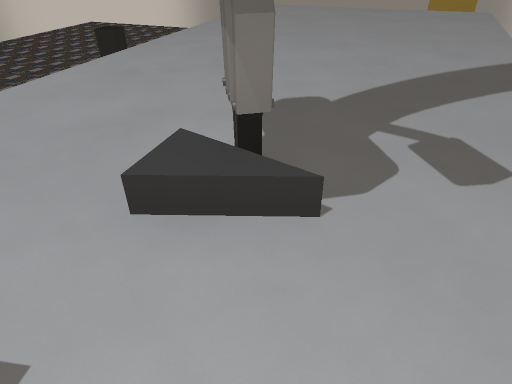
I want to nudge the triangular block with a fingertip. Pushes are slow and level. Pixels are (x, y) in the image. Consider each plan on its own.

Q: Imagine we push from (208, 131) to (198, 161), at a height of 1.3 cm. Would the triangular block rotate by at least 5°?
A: Yes.

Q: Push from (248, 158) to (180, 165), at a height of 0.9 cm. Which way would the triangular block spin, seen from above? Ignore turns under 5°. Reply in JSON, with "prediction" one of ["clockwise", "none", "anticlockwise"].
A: {"prediction": "anticlockwise"}

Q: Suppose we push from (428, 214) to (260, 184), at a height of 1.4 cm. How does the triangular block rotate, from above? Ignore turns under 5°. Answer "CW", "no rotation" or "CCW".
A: no rotation

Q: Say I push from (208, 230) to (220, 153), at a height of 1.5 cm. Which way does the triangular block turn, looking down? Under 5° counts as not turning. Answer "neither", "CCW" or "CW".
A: CCW

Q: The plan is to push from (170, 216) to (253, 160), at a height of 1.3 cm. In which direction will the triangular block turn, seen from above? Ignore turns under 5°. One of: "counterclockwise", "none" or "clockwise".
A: counterclockwise

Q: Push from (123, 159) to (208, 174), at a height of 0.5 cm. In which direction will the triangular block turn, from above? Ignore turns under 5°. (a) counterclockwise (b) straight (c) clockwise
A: c

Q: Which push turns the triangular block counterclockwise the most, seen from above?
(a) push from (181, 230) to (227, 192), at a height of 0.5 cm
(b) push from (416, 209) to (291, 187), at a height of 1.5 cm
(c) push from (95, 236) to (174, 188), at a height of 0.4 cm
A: (a)
